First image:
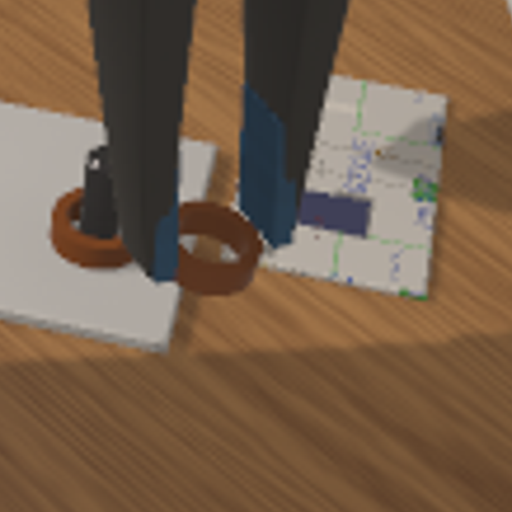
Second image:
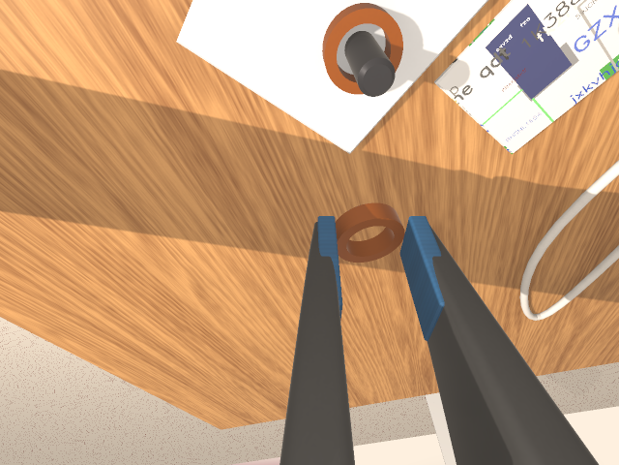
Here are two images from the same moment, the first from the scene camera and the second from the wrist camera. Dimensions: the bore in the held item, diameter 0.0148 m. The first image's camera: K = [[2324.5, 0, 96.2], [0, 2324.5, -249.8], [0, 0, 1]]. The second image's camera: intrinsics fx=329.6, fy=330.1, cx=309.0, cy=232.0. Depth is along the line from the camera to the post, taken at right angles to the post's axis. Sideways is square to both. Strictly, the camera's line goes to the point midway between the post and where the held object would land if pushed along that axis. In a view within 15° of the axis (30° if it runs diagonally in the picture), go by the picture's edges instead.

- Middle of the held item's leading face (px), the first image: [204, 259]
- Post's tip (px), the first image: [107, 155]
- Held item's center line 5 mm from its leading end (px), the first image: [210, 241]
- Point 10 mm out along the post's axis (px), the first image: [111, 118]
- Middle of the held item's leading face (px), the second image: [364, 226]
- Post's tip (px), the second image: [377, 79]
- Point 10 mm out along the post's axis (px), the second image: [387, 97]
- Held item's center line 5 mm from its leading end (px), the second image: [369, 238]
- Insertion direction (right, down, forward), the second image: [-0.07, -0.71, 0.70]
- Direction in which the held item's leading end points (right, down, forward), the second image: [-0.16, -0.76, 0.63]
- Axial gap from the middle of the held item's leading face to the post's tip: 5.1 mm
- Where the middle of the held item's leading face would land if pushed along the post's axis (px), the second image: [361, 215]
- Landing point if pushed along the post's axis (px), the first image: [201, 279]
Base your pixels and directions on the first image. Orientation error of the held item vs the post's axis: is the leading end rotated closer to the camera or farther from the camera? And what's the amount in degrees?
2° farther
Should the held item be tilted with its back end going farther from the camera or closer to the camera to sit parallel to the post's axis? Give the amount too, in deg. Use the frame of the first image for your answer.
2° farther
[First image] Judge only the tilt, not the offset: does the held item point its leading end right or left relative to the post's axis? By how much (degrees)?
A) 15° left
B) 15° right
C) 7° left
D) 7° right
C
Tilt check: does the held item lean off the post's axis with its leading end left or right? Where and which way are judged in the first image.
Left
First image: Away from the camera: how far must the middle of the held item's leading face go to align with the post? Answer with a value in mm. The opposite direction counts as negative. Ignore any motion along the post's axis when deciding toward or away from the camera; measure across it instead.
36.1
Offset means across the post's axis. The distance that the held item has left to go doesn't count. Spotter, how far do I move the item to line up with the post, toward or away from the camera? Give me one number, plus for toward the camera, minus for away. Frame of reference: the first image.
-36.1 mm
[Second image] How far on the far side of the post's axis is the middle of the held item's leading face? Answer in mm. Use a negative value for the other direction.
40.0
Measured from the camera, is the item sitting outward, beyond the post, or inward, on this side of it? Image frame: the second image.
Outward
